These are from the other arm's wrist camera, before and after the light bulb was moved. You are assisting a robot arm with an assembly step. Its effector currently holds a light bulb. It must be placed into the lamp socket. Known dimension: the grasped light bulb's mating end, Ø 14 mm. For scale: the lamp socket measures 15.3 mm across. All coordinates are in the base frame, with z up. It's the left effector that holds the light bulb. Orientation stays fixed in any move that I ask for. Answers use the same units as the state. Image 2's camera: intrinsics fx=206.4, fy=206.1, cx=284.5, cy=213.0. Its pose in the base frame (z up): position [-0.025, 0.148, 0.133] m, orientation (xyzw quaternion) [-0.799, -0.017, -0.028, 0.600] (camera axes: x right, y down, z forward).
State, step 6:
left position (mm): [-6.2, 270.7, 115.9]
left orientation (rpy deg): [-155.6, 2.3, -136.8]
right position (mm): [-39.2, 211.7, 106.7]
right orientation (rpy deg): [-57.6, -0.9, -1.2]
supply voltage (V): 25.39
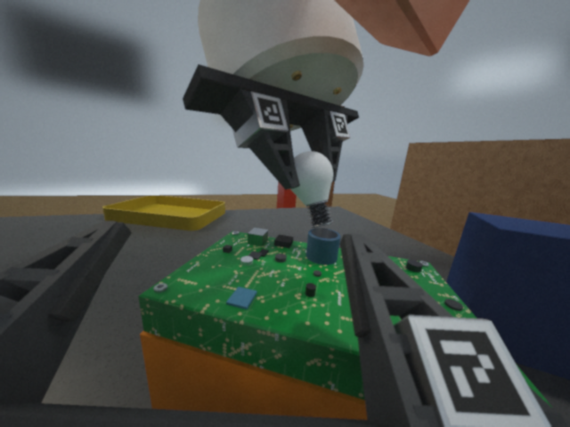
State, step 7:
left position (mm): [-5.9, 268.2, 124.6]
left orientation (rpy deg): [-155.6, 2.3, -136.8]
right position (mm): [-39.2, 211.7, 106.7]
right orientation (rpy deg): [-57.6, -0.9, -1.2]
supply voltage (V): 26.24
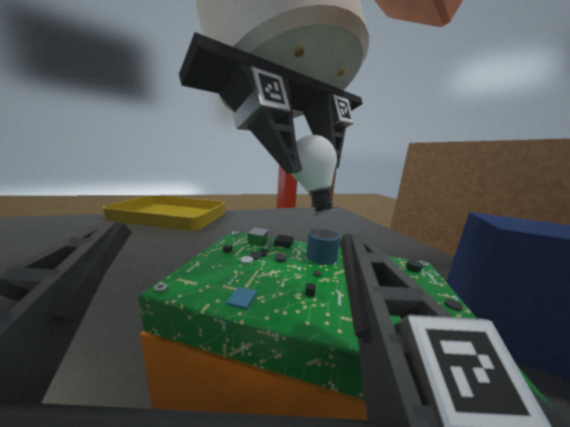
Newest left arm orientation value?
[-155.6, 2.3, -136.8]
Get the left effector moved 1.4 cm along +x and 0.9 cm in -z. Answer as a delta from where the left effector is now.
[14.0, 0.0, -9.0]
